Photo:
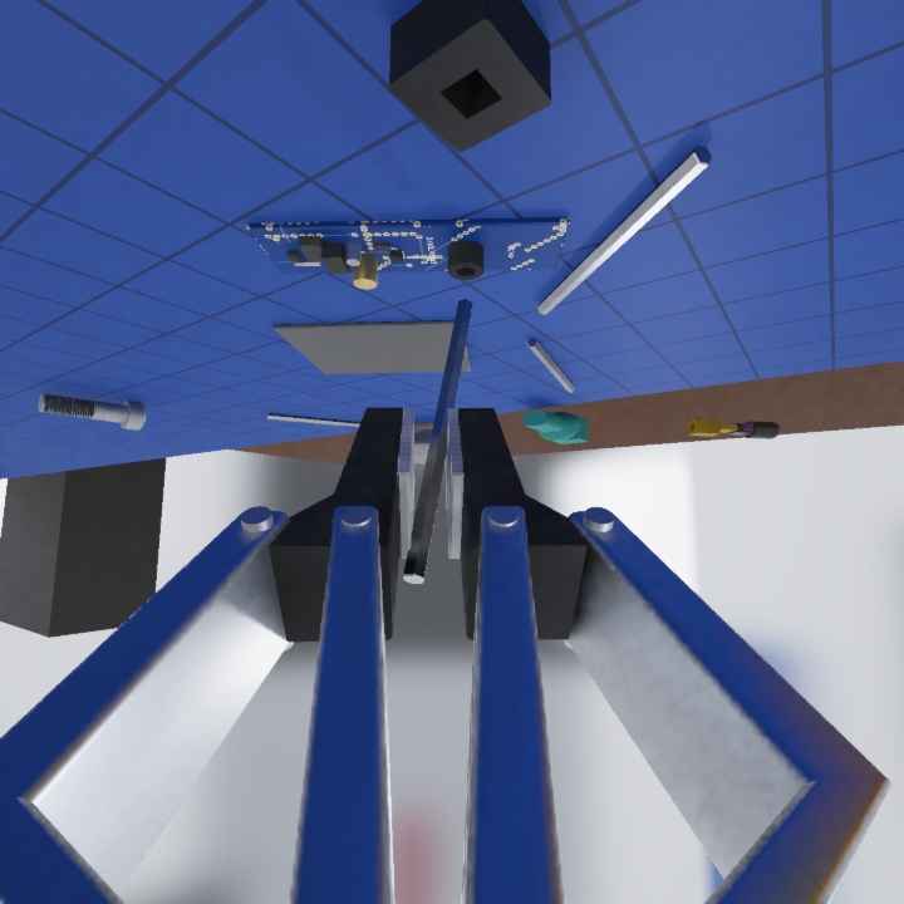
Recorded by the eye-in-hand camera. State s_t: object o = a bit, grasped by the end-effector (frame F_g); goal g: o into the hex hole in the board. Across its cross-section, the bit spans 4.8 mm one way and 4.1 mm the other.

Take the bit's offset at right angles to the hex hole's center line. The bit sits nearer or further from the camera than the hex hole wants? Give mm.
Further, 4 mm.
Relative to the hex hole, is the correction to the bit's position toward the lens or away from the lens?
Toward the lens
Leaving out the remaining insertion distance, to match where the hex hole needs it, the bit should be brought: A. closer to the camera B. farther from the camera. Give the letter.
A
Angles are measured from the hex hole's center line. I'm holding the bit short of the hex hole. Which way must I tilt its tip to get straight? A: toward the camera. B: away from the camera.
A
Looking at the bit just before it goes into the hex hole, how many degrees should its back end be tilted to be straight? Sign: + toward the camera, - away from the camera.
-28°
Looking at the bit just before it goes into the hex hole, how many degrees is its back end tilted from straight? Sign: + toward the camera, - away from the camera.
+28°
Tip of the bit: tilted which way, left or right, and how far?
7° to the right
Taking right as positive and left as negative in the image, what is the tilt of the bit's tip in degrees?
7°
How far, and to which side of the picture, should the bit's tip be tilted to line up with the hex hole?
7° to the left
